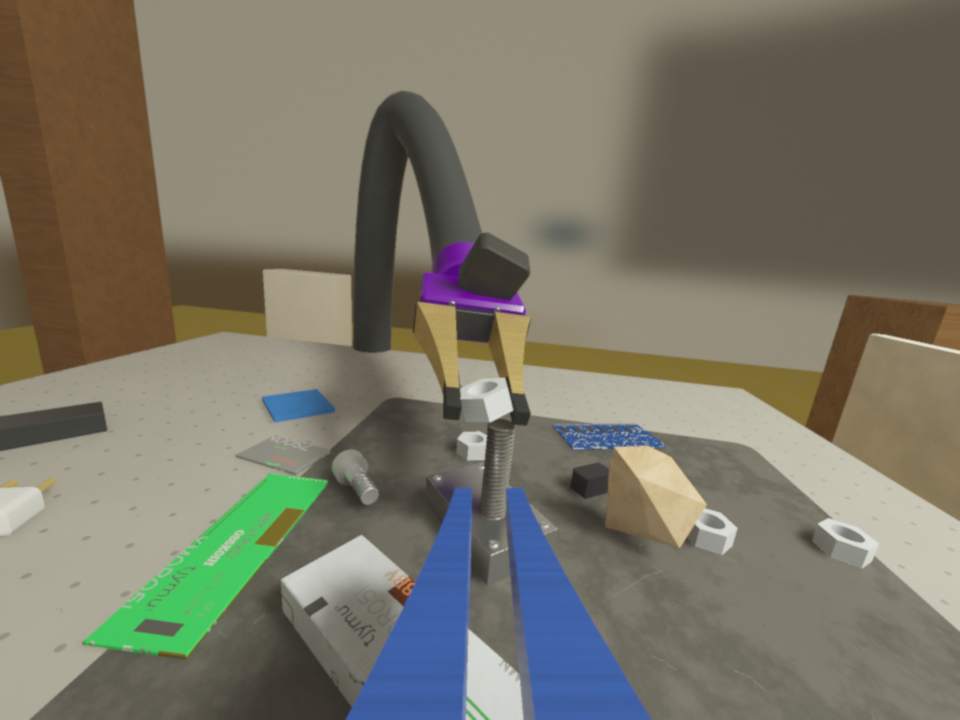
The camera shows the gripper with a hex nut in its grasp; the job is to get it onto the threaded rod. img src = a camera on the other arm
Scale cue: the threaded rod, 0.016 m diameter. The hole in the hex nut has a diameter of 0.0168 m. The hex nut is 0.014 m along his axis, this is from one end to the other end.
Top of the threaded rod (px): x=501, y=424
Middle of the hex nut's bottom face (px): x=488, y=410
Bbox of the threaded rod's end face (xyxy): [488, 418, 514, 429]
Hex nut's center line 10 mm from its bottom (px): x=484, y=394
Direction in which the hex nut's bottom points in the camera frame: [0.24, 0.93, 0.29]
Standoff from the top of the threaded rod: 7.9 mm
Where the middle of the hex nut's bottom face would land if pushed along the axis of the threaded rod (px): x=487, y=424
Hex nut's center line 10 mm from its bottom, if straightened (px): x=490, y=393

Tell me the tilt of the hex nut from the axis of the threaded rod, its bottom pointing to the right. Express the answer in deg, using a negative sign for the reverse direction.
18.3

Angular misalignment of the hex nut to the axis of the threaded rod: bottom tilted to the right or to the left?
Right

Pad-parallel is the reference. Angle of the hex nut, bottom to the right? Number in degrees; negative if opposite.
22.5

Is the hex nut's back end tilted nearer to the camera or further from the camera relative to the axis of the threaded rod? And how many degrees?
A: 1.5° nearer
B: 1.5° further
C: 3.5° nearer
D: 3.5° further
C

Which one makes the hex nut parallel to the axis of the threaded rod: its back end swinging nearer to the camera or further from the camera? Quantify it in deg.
3.5° further
